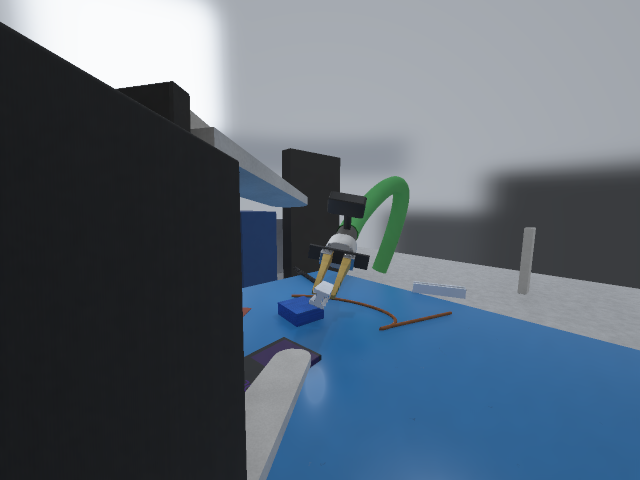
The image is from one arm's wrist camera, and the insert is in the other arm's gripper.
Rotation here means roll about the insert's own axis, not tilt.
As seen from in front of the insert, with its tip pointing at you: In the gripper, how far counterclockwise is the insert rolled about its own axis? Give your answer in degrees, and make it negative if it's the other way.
-10
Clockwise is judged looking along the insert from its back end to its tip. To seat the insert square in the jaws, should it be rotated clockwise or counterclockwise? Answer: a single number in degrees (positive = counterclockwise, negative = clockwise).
-10
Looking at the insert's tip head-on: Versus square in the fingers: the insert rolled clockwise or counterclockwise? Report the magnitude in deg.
10° clockwise
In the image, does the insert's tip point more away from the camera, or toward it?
toward
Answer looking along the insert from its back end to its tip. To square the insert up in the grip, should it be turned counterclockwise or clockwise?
clockwise
